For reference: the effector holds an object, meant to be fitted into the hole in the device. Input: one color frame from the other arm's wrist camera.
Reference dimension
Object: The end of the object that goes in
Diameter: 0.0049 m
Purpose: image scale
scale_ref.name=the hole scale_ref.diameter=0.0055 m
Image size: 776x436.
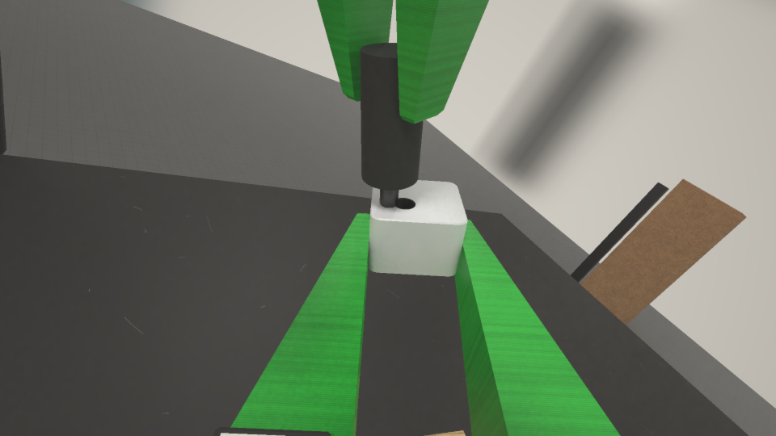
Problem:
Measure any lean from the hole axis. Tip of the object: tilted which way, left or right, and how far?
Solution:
1.8° to the right

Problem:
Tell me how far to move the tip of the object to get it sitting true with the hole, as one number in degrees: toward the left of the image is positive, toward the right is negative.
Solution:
1.8°

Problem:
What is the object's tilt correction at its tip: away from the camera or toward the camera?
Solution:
The tip needs 2.5° toward the camera.

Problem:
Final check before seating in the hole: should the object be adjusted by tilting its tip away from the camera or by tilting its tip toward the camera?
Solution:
It should be adjusted by tilting its tip 2.5° toward the camera.

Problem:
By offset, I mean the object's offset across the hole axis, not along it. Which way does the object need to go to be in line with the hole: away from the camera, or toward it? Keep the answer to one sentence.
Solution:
It needs to go away from the camera.

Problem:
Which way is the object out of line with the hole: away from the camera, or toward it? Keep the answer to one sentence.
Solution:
It is out of line toward the camera.

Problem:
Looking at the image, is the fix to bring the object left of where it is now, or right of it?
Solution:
The fix is to bring it right.
